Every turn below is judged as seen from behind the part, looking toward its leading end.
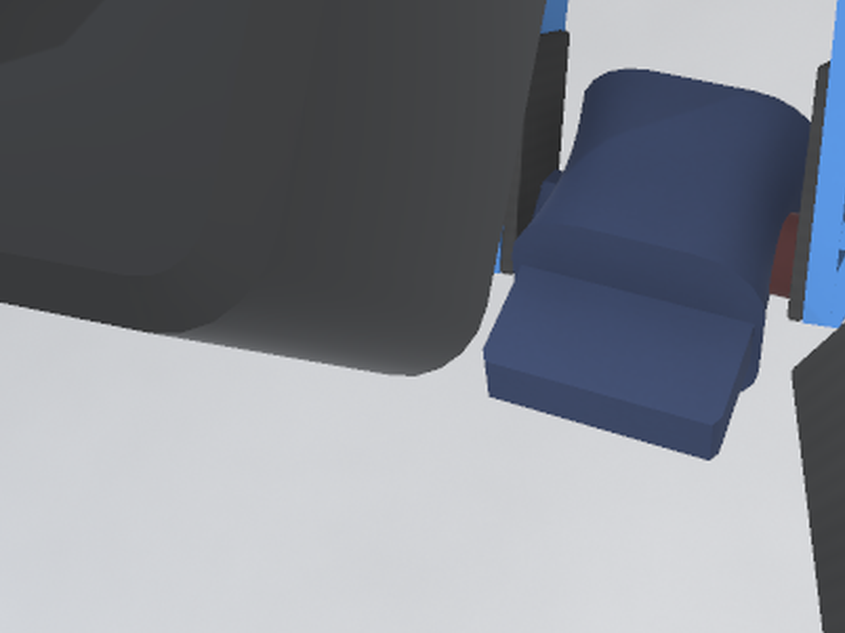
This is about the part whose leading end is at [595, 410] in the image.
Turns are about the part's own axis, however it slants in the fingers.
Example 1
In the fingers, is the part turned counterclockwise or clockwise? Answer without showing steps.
counterclockwise

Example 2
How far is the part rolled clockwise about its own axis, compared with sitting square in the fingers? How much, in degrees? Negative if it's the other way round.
-7
